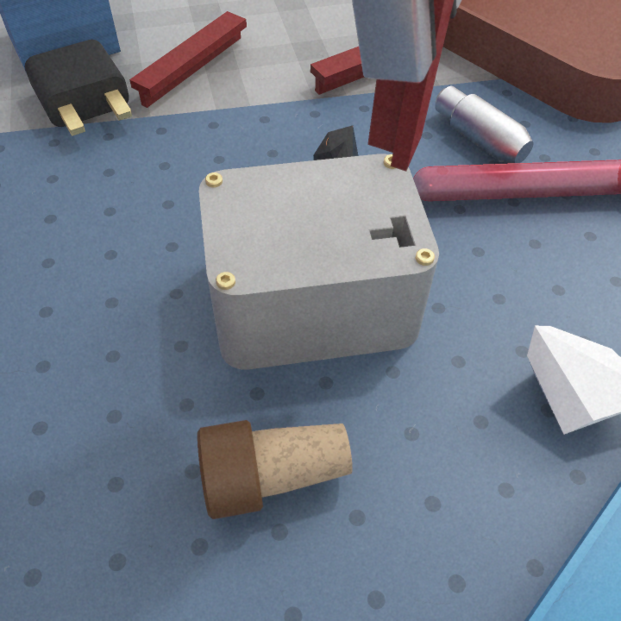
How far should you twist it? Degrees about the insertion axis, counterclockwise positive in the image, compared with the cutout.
+32
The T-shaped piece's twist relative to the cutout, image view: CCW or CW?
CW
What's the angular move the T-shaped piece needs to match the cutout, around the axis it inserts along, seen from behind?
32 degrees counterclockwise
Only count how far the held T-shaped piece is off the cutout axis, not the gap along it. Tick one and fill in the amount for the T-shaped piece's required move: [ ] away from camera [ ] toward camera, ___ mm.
Away from camera, 8 mm
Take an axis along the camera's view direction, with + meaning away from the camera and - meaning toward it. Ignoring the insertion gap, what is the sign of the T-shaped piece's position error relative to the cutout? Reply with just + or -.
-
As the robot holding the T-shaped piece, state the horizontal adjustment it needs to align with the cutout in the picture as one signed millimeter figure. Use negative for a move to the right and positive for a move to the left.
-3 mm
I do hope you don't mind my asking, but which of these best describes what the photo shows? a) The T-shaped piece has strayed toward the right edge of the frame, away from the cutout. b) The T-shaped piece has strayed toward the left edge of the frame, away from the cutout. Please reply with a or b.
b
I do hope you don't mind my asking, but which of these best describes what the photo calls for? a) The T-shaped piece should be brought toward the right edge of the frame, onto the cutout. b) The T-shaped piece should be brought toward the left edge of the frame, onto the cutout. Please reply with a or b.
a
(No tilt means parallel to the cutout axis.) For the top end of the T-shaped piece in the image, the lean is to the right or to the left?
right
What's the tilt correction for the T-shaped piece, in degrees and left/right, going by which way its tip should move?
2° right
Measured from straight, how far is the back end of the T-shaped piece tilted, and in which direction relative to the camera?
10°, toward the camera
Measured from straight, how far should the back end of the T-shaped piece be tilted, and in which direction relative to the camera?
10°, away from the camera
